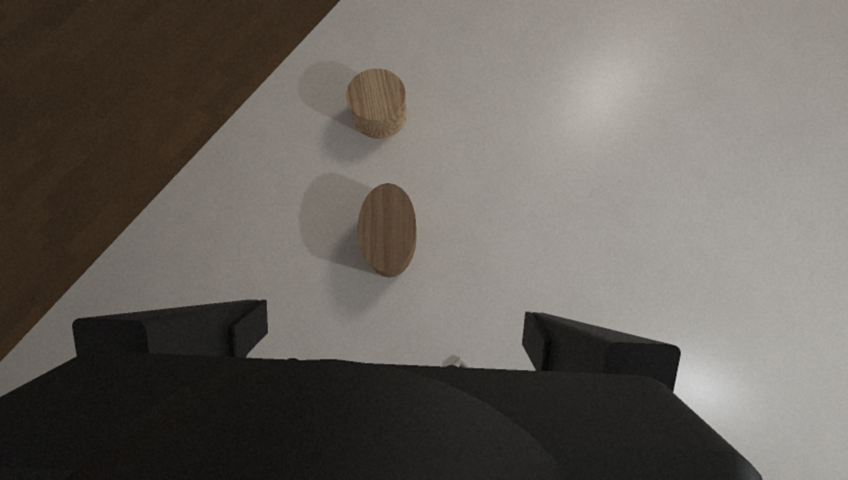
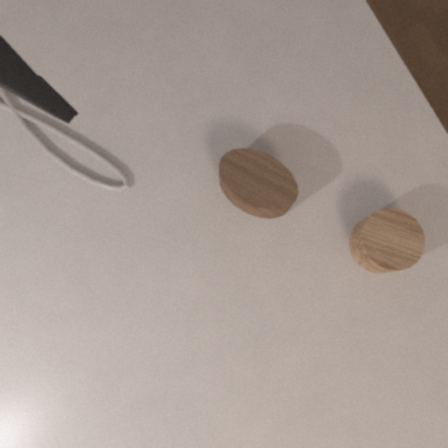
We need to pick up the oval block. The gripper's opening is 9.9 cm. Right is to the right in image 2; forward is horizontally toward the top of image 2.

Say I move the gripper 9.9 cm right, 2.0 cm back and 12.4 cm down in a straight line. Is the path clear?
Yes
